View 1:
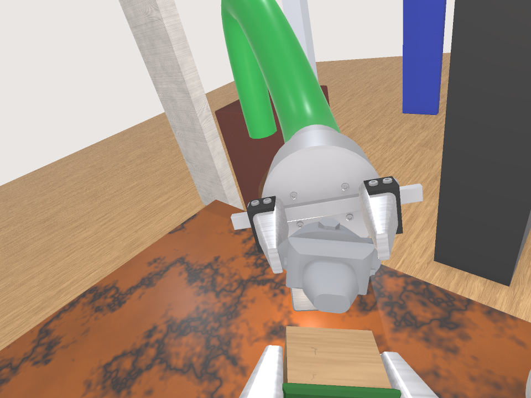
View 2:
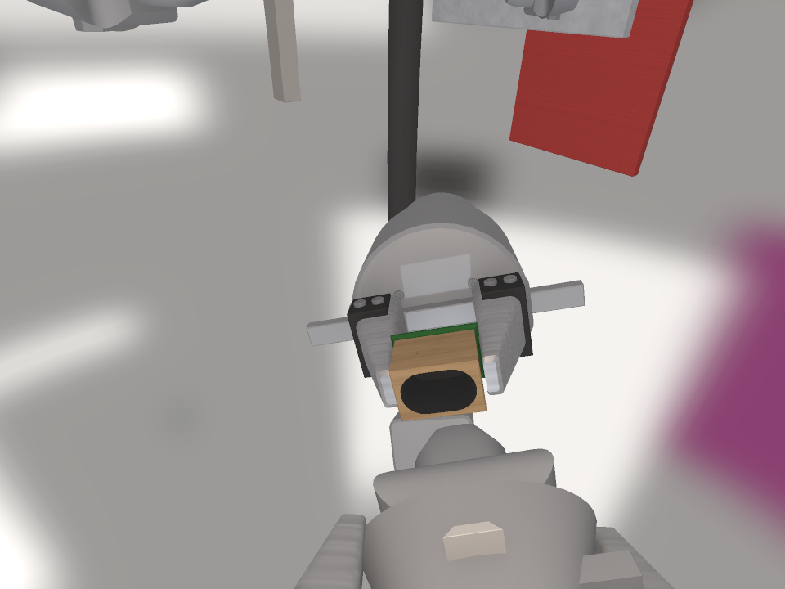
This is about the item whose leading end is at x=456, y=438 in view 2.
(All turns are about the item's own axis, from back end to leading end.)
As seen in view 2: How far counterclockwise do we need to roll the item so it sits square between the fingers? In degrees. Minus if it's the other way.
-14
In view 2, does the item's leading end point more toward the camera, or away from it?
away
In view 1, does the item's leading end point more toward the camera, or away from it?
toward
